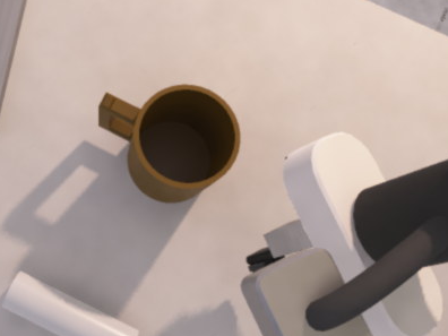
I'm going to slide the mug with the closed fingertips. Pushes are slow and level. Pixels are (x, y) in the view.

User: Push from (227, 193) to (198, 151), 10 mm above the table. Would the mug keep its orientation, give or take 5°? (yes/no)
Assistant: no
